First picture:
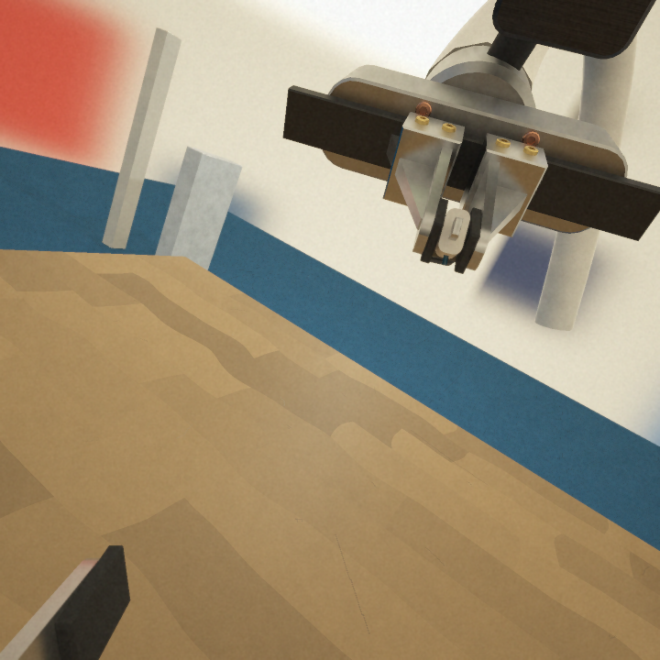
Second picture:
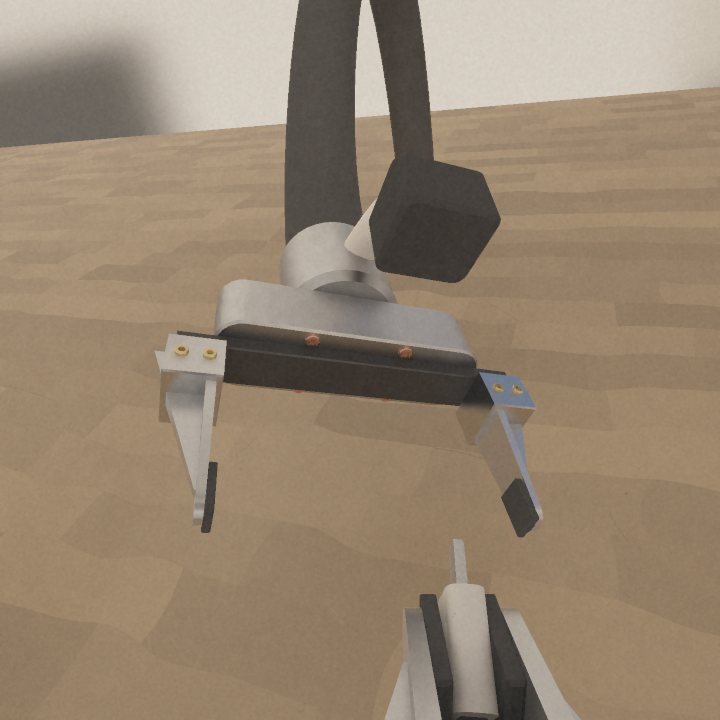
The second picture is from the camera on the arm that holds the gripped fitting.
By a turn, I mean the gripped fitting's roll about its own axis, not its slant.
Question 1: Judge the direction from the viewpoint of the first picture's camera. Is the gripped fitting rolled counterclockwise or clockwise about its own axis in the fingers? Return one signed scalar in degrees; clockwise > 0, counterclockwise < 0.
-4
